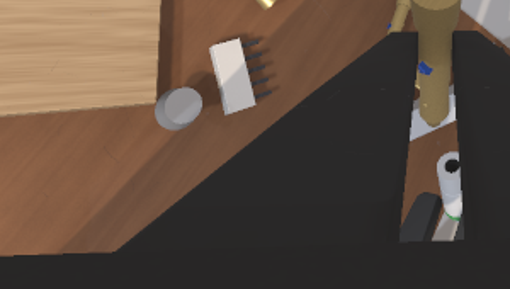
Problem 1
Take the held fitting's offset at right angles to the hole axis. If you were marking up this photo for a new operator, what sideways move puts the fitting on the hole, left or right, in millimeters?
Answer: Right, 3.0 mm

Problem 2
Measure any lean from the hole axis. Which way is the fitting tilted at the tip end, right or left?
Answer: Left

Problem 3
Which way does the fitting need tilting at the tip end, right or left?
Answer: Right

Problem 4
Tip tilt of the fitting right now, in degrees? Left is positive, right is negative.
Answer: +5°

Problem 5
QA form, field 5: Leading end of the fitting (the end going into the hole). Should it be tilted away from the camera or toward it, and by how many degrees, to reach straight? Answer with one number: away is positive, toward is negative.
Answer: -13°
